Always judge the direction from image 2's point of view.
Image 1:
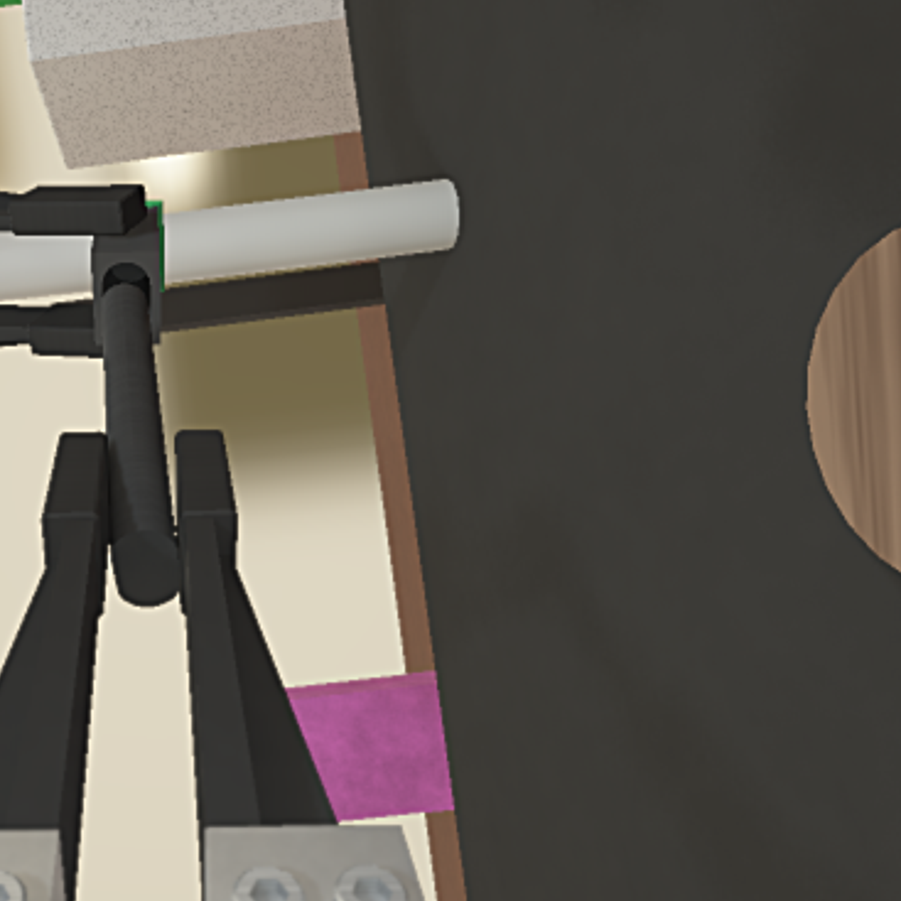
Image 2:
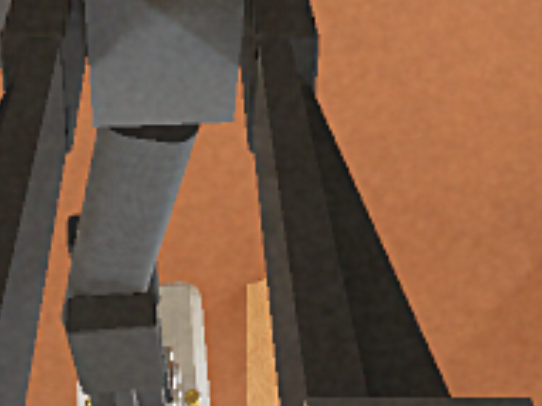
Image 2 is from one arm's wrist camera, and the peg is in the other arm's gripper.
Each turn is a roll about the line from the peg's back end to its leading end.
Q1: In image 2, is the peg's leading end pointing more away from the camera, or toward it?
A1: Toward
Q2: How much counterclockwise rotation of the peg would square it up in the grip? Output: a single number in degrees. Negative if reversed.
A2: 6
